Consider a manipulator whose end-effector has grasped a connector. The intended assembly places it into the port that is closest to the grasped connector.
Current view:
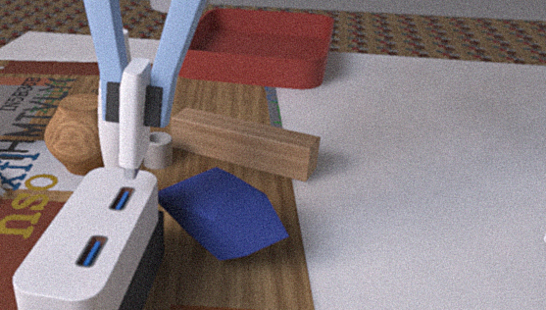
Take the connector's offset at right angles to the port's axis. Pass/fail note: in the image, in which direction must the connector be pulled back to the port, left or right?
Left
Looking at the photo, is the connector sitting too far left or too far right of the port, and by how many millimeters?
Too far right, 5.5 mm
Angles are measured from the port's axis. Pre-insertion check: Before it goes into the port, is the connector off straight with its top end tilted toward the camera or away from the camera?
Its top end is tilted 2° toward the camera.
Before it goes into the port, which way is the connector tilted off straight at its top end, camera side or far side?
Camera side
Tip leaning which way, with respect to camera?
Away from the camera.
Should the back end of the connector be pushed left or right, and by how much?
Left, 4°
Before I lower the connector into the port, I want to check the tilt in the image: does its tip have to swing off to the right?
Yes
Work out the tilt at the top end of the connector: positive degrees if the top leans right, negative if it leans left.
+4°
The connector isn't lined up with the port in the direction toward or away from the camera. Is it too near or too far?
Too far
